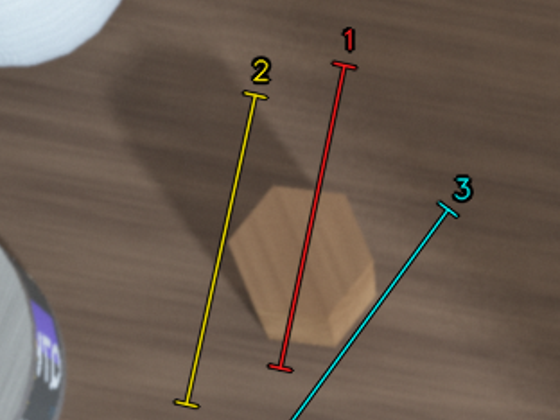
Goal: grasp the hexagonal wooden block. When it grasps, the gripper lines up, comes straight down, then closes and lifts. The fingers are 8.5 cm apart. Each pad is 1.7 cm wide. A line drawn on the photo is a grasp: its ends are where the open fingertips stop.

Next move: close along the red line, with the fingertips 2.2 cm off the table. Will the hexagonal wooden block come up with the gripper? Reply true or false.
true
